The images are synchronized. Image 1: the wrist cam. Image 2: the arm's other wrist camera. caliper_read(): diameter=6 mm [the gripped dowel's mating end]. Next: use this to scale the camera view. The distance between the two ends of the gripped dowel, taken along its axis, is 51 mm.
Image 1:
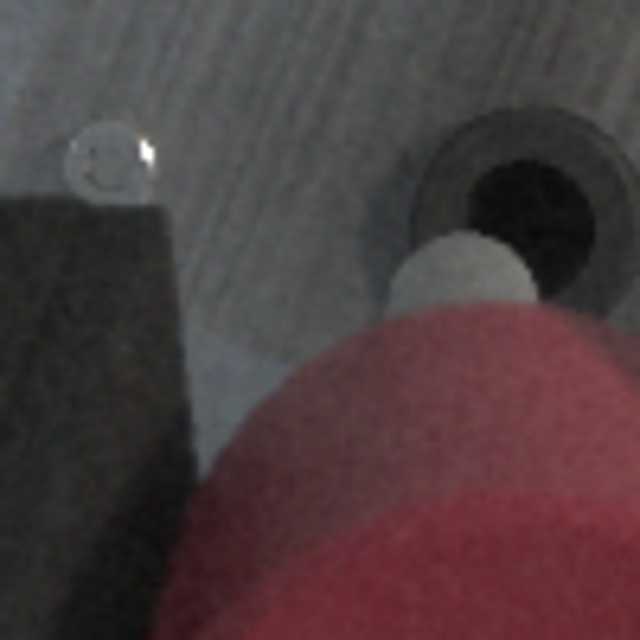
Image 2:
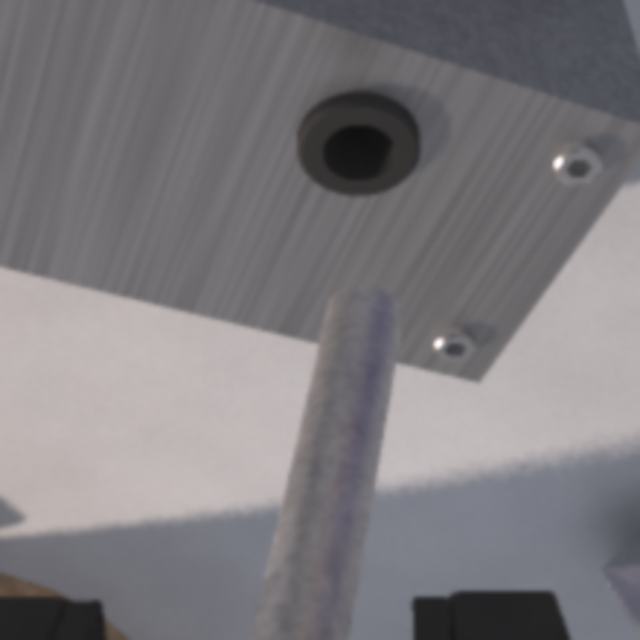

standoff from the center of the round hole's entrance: 18.1 mm
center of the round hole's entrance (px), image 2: (359, 153)
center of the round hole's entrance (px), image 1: (526, 230)
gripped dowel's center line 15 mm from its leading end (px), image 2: (334, 470)

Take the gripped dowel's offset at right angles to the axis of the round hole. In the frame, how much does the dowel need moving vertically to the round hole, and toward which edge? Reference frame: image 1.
0.7 mm, toward the bottom edge

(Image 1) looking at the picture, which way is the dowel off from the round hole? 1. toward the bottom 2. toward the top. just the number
2
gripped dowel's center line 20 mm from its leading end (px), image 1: (472, 464)
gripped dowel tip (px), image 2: (365, 312)
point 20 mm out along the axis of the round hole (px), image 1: (460, 341)

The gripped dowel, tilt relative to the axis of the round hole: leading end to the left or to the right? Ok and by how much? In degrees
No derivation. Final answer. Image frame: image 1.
9.6° left

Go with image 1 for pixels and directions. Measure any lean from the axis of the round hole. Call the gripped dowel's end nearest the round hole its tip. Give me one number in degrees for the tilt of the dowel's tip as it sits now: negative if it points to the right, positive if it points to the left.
+9.6°
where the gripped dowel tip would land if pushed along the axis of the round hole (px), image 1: (521, 214)
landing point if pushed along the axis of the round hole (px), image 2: (361, 159)
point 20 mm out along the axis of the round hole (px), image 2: (363, 324)
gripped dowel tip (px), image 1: (461, 310)
